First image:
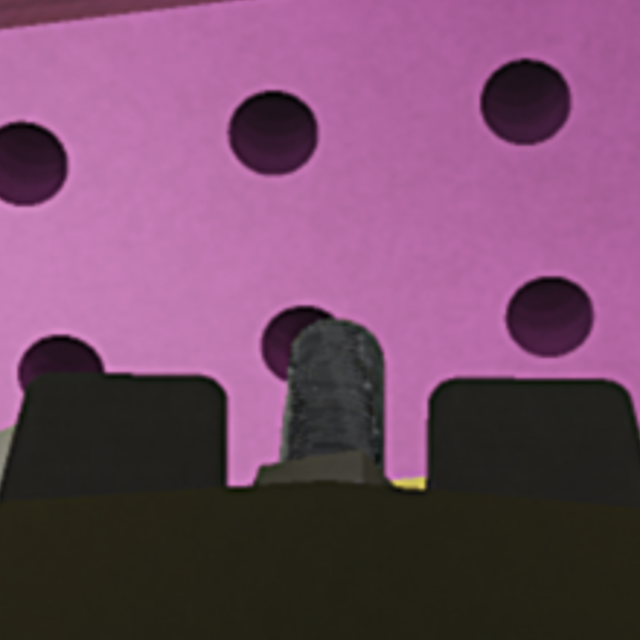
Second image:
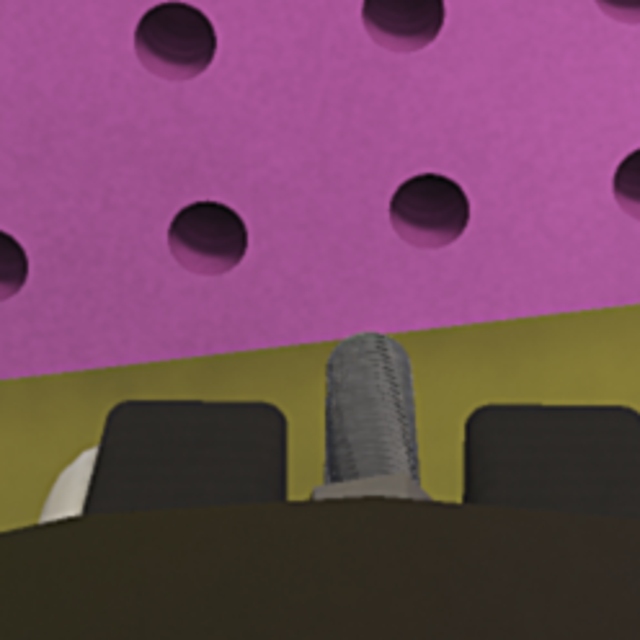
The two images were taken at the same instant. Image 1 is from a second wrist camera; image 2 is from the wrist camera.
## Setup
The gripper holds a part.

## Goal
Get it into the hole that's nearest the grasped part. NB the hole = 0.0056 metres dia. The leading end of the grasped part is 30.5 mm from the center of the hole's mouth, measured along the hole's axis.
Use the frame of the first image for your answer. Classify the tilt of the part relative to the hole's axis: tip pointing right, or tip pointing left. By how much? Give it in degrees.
right, 1.3°
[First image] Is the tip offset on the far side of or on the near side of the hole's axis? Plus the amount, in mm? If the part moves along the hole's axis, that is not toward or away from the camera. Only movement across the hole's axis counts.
far side, 1.4 mm
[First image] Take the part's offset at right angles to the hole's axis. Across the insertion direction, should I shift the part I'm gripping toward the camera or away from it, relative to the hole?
I should shift it toward the camera.
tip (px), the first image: x=337, y=361
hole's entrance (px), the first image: x=273, y=133
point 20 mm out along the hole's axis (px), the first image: x=264, y=255
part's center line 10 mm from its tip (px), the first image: x=332, y=442
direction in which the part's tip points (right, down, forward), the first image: [0.03, -0.30, 0.95]
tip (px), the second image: x=368, y=368
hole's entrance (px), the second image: x=429, y=211
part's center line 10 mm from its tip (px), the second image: x=371, y=451
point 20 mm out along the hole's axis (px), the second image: x=434, y=322
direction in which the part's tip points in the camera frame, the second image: [-0.01, -0.37, 0.93]
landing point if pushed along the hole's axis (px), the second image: x=372, y=190
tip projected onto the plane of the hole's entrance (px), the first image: x=338, y=156
